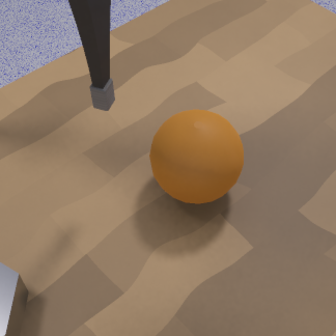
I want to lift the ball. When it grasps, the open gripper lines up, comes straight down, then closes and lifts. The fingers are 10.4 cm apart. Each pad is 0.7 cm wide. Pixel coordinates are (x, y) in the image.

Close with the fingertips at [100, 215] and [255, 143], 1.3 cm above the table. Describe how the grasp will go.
It's held firmly, and lifts cleanly.
